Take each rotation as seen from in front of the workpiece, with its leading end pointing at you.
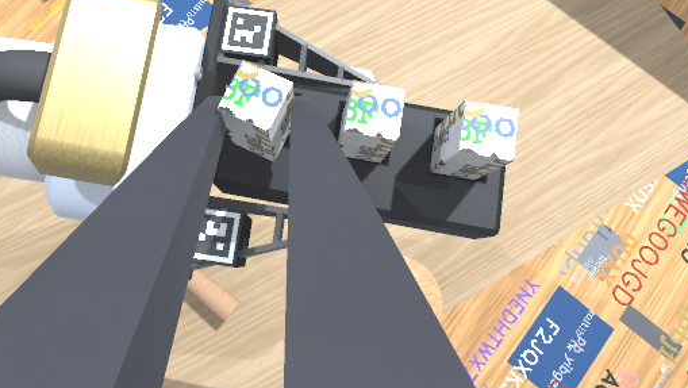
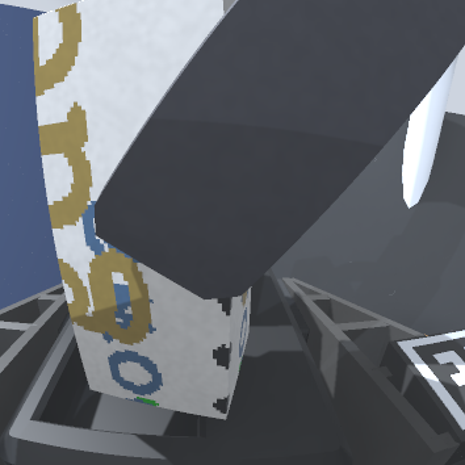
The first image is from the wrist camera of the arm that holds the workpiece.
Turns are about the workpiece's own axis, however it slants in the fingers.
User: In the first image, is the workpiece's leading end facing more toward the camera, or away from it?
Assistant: away
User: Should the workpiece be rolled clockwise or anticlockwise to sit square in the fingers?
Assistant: clockwise
